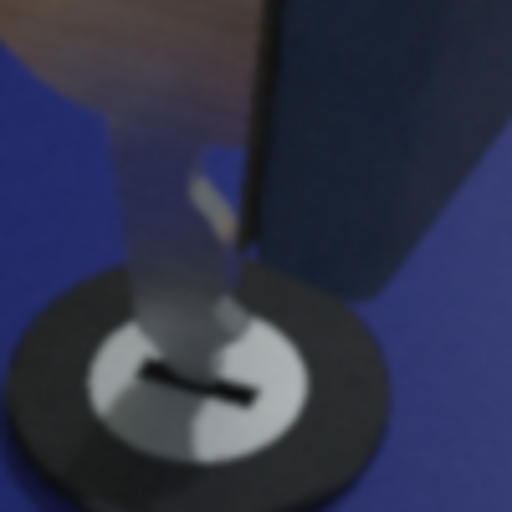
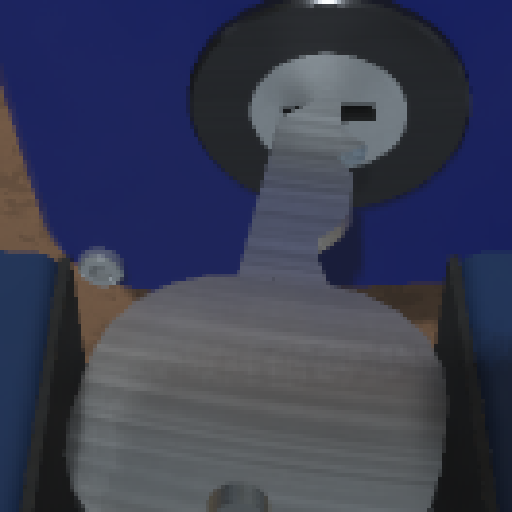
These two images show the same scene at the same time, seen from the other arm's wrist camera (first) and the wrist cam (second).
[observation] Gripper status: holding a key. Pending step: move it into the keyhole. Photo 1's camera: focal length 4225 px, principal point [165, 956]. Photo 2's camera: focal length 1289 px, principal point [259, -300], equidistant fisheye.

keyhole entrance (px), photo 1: [197, 383]
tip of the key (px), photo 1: [202, 371]
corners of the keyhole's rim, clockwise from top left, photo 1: [145, 355], [262, 389], [250, 411], [132, 377]
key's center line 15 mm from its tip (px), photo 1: [178, 193]
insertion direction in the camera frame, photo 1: [0.00, 0.60, 0.80]
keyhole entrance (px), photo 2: [329, 113]
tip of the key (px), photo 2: [327, 109]
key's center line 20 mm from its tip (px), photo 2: [291, 282]
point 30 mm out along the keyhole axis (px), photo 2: [314, 390]
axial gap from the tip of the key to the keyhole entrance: 0.3 mm
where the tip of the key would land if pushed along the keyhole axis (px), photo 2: [328, 107]
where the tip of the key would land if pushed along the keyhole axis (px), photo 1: [202, 375]
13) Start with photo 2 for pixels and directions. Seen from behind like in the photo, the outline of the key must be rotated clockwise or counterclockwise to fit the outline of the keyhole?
counterclockwise
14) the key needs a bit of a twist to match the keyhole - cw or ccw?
ccw
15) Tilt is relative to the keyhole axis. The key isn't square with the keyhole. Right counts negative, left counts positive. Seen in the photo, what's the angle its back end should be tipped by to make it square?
-6.0°
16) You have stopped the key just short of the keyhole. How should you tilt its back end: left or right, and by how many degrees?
Right, 6.0°
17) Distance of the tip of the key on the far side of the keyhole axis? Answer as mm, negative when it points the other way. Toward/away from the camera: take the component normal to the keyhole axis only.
-0.8
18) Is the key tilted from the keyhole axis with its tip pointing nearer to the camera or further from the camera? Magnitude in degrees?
0.9° nearer
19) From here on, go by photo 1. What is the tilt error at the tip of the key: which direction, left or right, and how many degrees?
Right, 5.7°
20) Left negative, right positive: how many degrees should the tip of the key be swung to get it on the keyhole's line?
-5.7°
